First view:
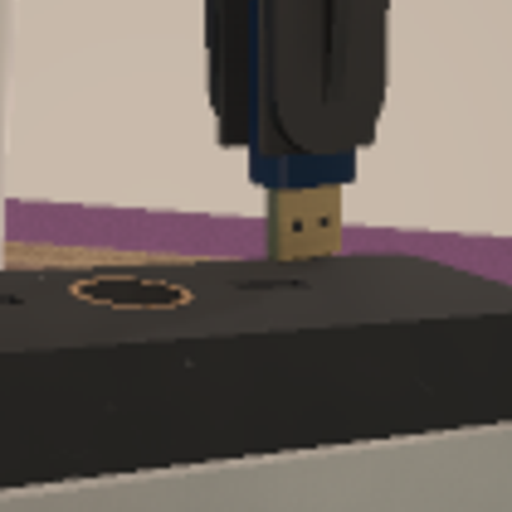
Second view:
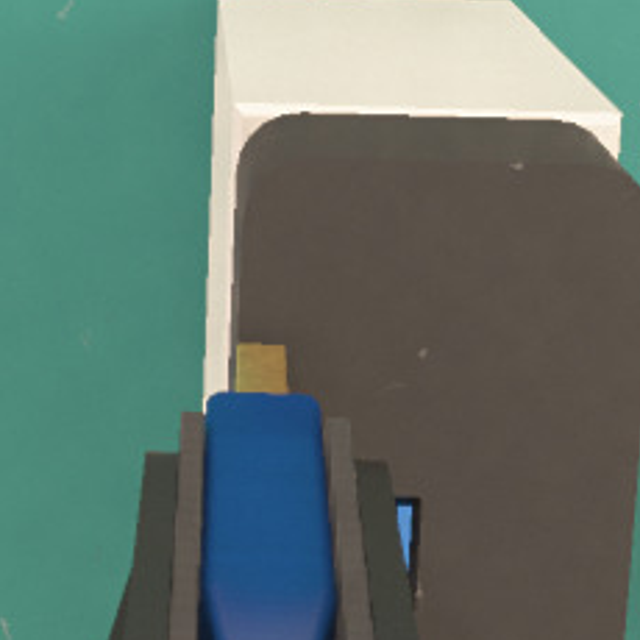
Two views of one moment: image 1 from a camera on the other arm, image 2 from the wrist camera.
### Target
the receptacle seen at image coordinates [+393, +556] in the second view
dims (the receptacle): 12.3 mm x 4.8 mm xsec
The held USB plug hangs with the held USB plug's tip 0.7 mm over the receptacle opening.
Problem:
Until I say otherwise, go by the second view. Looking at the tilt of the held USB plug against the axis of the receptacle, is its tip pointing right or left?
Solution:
right

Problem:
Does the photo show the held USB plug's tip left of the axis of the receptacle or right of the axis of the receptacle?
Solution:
left

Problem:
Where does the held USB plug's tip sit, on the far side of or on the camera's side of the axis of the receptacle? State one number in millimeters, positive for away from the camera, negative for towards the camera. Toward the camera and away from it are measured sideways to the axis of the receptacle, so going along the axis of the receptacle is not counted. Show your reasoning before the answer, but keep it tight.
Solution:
The second view: tip at (258, 400), receptacle at (393, 556)
The first view: tip at (303, 255), receptacle at (269, 284)
Let g be the gap along the axis, d the offset away from the second view's camera, and s the offset to the right in the second view
s ≈ -9.9 mm
In the second view it looks -16.3 mm out along the axis: 0.48 g + 0.88 d + 0.05 s = -16.3
In the first view it looks 5.2 mm out along the axis: 0.98 g - 0.16 d - 0.15 s = 5.2
Solving: g = 0.8 mm, d = -18.4 mm
So: -18.4

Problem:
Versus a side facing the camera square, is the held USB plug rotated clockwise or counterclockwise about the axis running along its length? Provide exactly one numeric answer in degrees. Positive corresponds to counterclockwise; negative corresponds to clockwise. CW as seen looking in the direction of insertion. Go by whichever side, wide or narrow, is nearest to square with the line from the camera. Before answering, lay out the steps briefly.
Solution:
Across its tip, its midline runs from (234, 399) to (282, 401)
Square to the camera, that would run from (234, 401) to (282, 400)
So it's rolled about 3° clockwise
So: -3

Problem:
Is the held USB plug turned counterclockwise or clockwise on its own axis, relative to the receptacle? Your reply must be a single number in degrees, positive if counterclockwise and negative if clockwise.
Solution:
0

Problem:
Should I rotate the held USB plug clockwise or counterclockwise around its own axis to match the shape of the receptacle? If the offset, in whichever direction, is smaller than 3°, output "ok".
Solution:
ok

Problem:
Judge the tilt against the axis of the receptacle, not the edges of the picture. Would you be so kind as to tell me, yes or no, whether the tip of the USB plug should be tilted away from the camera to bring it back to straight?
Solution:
Yes

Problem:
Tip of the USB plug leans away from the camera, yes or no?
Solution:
No
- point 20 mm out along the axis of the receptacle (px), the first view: (281, 151)
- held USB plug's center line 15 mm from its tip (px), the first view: (303, 164)
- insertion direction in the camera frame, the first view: [-0.07, 0.98, 0.19]
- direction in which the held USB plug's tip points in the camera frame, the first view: [0.02, 0.98, 0.20]
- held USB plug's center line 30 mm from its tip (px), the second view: (262, 589)
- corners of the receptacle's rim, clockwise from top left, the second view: (372, 496), (422, 497), (415, 615), (365, 614)
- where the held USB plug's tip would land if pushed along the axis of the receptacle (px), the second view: (258, 397)
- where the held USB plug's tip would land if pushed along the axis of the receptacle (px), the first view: (302, 260)
